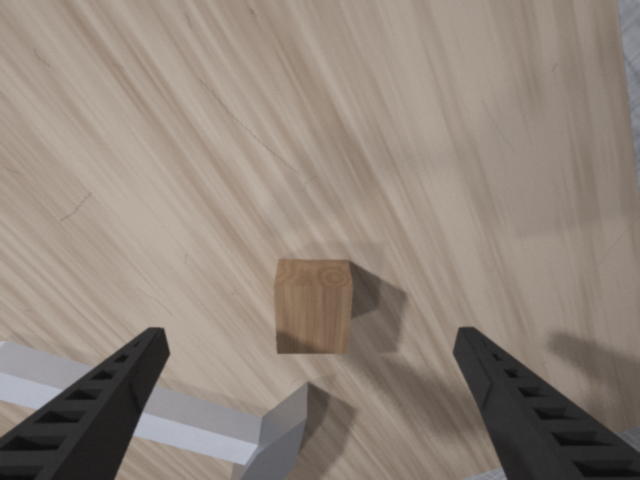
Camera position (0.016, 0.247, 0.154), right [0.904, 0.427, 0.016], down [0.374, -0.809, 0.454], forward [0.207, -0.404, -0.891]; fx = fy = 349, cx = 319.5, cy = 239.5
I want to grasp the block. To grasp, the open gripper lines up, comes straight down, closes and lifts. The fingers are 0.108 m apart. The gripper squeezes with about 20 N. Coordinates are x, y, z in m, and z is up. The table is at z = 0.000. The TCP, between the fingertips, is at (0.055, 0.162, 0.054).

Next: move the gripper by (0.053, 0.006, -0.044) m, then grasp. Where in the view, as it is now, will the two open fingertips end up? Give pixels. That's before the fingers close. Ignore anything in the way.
(306, 303) and (515, 303)

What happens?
A finger hits the block on the way in.

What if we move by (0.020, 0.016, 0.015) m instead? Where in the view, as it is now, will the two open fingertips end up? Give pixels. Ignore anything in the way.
(224, 360) and (549, 358)

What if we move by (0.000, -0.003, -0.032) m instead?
(192, 294) and (426, 294)
